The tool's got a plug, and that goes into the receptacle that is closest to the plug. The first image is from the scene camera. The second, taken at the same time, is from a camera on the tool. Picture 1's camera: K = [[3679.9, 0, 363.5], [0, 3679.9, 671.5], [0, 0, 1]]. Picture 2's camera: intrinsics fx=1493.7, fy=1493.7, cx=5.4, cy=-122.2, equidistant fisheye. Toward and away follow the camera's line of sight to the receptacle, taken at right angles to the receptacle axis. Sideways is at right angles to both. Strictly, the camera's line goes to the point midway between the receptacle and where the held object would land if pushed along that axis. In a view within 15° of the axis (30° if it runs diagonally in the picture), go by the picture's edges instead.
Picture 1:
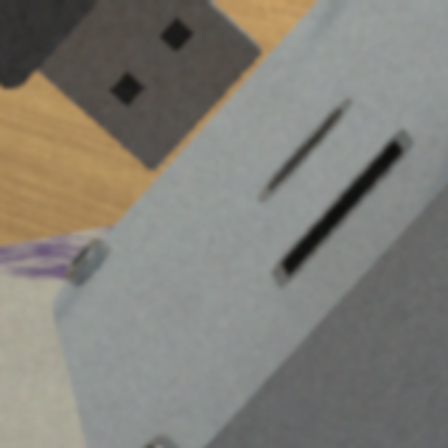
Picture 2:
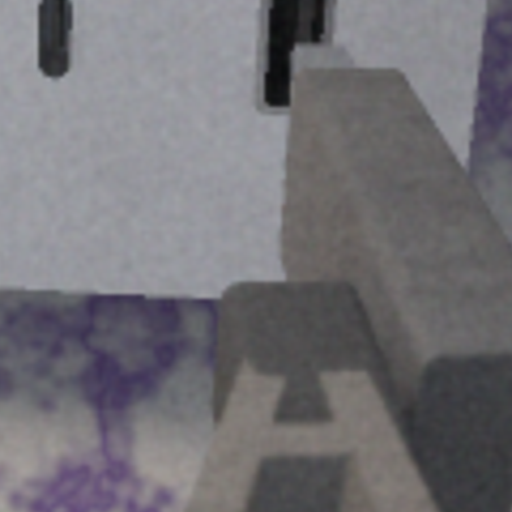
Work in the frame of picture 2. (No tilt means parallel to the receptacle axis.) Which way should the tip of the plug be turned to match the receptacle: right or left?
Right
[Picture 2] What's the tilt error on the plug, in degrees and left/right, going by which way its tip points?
5° left
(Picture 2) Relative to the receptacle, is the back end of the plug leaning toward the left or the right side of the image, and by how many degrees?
Toward the right side, 5 degrees
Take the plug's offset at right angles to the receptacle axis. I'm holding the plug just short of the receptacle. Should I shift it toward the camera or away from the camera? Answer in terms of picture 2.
I should shift it toward the camera.
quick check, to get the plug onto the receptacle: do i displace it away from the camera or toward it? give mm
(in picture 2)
toward the camera, 1.4 mm
